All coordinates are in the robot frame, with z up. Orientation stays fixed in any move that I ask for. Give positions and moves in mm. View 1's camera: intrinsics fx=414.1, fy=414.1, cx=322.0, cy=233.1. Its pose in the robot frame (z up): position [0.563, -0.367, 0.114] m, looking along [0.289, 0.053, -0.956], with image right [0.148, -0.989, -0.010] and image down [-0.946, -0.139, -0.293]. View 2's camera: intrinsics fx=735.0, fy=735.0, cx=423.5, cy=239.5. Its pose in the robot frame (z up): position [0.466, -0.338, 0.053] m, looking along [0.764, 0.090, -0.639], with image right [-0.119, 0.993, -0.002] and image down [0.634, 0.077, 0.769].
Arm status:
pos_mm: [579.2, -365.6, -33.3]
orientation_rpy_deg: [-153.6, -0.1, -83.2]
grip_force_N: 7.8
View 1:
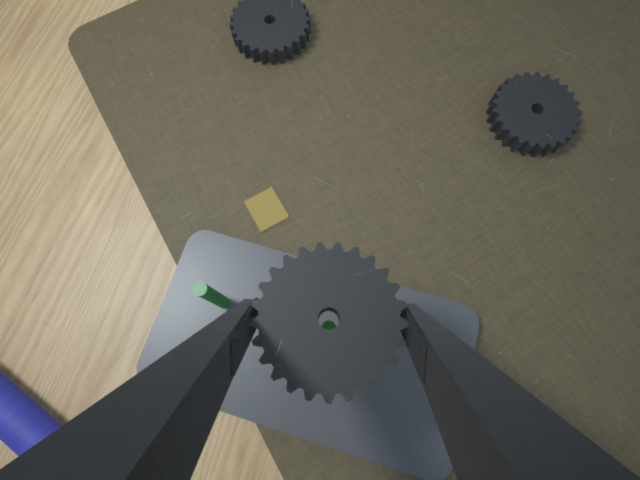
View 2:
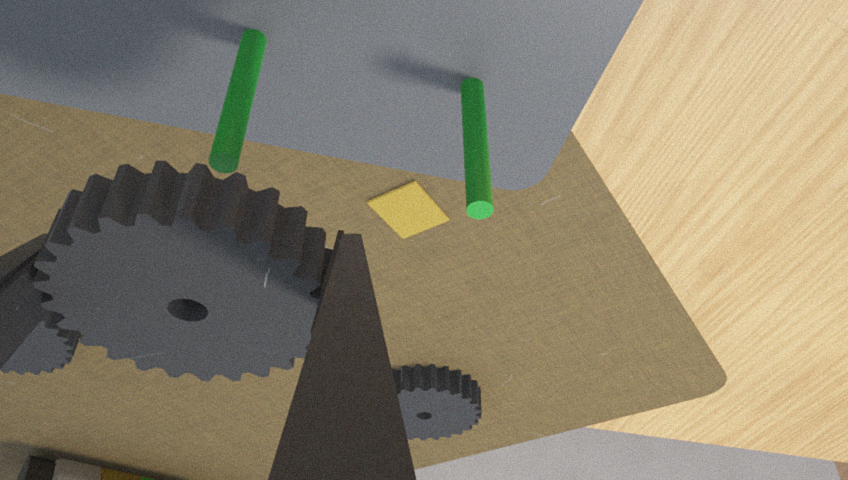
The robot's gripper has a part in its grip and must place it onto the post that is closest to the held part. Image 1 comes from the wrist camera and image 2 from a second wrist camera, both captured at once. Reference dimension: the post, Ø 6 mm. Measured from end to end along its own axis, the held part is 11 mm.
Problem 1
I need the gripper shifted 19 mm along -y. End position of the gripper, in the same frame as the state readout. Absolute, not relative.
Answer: [579.2, -384.6, -33.3]

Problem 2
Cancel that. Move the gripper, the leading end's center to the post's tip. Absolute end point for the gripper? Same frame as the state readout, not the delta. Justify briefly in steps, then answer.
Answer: Now at [579.2, -365.6, -33.3]
Move by [-0.3, -0.2, -24.5]
x: 579.2 - 0.3 = 578.9
y: -365.6 - 0.2 = -365.8
z: -33.3 - 24.5 = -57.8
Answer: [578.9, -365.8, -57.8]

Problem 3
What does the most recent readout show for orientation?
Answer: [-153.6, -0.1, -83.2]
